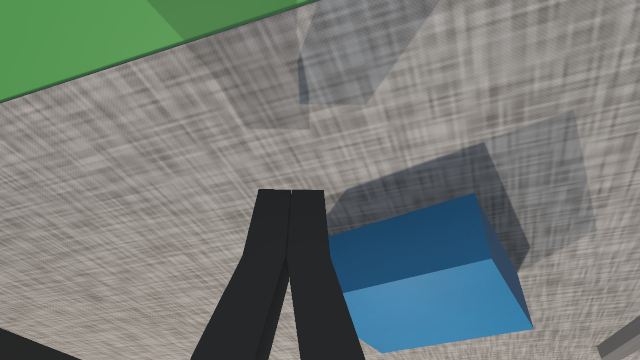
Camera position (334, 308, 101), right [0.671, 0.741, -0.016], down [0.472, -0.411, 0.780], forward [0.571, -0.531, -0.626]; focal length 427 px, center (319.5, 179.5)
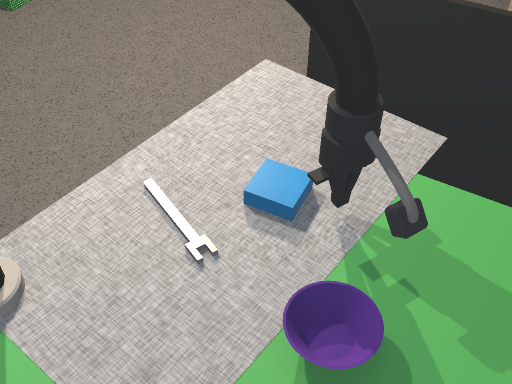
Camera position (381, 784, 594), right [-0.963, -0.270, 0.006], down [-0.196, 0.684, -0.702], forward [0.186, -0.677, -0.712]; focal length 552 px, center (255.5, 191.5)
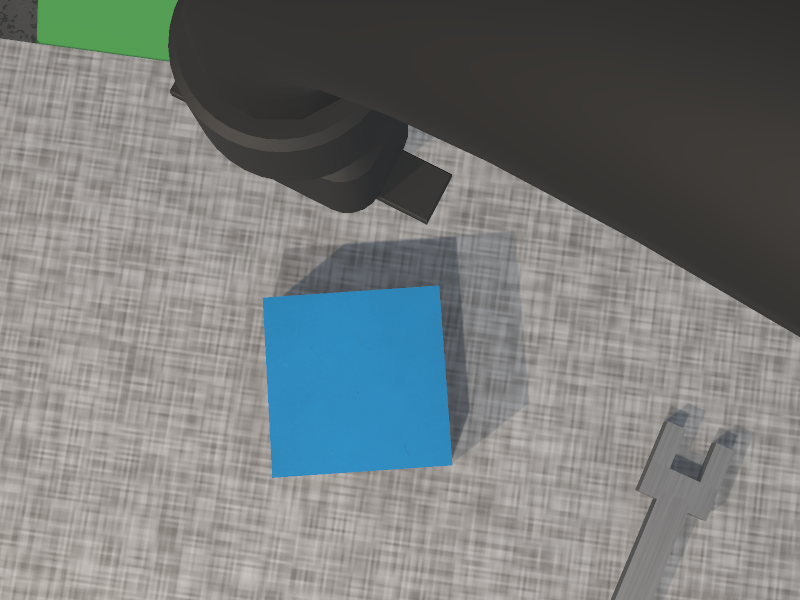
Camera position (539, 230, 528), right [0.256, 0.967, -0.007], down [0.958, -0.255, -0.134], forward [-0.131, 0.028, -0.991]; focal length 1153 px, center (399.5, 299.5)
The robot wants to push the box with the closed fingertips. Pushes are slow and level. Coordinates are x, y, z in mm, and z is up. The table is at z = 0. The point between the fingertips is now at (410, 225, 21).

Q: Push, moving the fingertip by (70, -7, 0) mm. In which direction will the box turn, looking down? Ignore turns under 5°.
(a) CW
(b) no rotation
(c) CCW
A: b

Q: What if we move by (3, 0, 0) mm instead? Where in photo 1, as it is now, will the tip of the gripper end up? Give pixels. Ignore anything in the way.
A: (296, 208)

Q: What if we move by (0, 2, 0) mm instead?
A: (296, 202)

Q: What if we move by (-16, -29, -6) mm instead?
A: (202, 202)
